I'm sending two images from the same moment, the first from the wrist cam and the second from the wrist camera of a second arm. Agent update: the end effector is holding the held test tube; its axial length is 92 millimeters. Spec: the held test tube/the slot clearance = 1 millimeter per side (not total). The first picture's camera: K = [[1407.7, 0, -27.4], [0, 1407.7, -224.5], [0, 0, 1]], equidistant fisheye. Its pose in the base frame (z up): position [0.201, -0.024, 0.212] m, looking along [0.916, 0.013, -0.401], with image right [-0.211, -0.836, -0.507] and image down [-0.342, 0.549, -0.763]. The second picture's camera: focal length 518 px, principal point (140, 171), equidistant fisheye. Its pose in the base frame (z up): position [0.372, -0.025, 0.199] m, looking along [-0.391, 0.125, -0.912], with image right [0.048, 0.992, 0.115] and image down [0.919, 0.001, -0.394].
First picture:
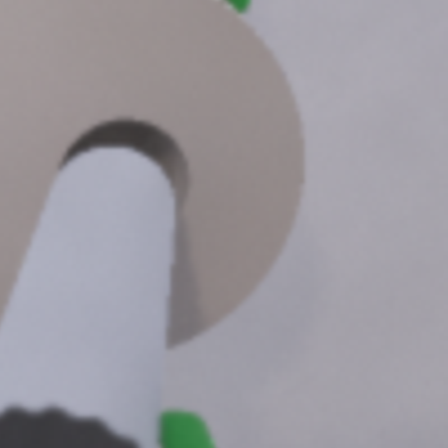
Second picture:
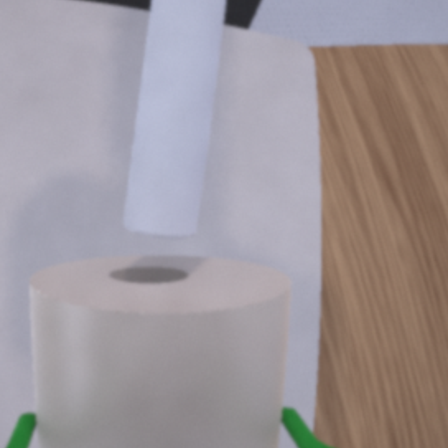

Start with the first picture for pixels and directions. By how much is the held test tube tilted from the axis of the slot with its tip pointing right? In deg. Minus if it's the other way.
7.8
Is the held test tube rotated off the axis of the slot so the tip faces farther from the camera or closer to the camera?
farther
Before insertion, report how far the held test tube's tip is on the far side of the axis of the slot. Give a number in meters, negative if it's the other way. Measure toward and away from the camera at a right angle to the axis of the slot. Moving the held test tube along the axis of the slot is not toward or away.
-0.001
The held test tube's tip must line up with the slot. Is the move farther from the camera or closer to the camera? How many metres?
farther, 0.001 m
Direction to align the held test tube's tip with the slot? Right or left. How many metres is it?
right, 0.002 m
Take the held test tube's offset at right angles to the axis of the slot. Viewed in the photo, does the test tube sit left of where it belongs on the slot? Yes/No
Yes
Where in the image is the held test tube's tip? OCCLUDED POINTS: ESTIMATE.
(112, 205)
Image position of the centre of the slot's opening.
(123, 183)
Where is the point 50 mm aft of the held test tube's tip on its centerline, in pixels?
(79, 354)
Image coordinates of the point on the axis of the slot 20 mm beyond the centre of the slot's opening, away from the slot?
(138, 229)
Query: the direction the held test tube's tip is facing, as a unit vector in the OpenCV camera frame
[0.16, 0.01, 0.99]
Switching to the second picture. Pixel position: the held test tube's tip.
(158, 231)
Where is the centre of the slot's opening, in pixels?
(149, 274)
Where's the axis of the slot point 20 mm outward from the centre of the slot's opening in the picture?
(149, 186)
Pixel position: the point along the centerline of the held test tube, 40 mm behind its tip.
(182, 52)
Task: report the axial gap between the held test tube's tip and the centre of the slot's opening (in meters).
0.010 m
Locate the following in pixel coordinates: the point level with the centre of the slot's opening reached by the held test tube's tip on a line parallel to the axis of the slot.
(158, 275)
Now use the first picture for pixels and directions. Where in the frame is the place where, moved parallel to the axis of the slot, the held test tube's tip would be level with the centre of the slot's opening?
(106, 183)
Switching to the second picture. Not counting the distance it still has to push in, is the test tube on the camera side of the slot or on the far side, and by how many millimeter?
On the camera side, 1 mm.
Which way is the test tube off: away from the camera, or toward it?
toward
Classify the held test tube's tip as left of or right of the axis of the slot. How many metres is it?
right, 0.002 m
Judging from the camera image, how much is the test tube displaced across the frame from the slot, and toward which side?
2 mm toward the right
